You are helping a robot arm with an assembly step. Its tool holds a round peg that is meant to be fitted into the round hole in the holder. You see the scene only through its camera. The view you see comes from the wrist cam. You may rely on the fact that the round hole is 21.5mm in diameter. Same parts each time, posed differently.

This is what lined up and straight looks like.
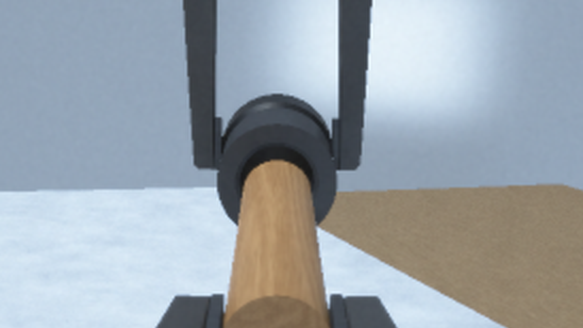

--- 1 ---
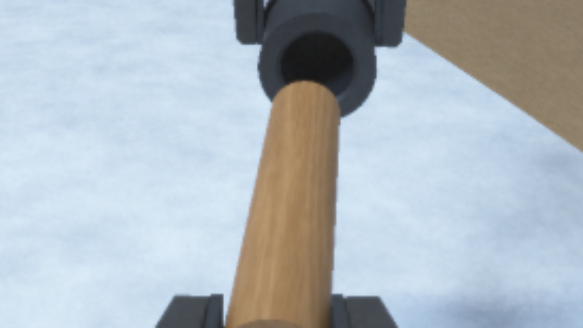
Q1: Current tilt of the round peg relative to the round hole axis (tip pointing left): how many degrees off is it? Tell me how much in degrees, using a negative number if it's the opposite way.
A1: -1
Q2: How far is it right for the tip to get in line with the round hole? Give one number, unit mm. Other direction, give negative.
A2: 2.4
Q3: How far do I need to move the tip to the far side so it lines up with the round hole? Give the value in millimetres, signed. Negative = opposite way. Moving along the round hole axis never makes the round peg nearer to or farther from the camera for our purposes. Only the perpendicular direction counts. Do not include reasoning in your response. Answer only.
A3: -2.5
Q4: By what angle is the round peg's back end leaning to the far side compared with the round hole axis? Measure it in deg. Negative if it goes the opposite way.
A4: -1
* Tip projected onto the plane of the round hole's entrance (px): (308, 76)
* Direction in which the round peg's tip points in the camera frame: [0.10, -0.45, 0.89]

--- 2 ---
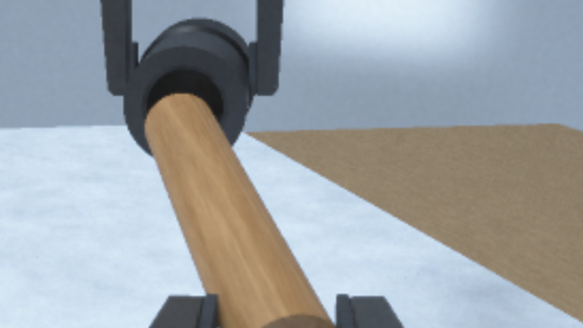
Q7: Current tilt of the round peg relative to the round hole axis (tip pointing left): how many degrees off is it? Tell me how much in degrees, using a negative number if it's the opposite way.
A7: 16
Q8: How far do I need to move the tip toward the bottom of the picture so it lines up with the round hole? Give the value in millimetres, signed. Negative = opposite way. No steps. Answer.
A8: -1.9
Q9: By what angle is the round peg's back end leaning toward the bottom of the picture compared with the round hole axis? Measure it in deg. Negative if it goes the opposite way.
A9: 9
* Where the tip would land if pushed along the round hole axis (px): (184, 114)
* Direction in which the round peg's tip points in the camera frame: [-0.26, -0.41, 0.87]

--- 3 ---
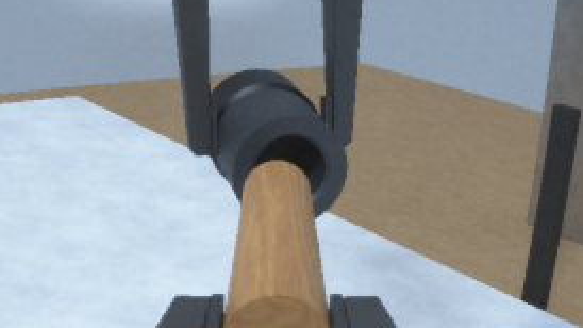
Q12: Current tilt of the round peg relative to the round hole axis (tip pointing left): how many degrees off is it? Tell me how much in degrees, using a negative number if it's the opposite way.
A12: -14
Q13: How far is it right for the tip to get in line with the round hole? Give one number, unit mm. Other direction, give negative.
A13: 7.6
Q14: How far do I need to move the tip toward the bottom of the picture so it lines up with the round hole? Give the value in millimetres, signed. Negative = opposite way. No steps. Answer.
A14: -0.1
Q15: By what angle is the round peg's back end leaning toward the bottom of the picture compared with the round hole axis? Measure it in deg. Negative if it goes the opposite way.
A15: -8
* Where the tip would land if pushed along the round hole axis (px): (265, 175)
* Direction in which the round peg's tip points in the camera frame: [0.02, -0.21, 0.98]

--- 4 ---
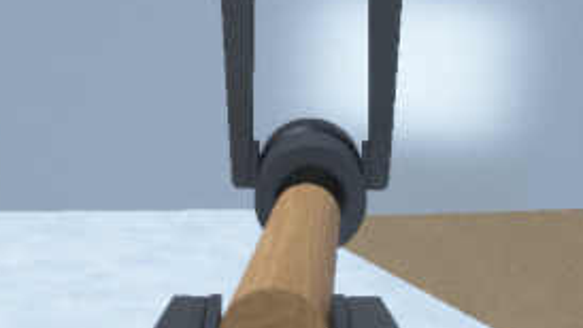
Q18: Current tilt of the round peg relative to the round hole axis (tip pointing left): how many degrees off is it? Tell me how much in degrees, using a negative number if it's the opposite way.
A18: -3
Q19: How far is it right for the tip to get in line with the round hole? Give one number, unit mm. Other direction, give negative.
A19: 1.3
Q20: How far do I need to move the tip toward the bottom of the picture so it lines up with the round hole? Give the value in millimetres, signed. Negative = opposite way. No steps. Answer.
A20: 2.2
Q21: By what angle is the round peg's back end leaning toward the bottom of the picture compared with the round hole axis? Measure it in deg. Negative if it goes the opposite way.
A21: -3
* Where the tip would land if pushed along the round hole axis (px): (306, 194)
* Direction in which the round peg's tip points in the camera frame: [0.11, -0.13, 0.98]
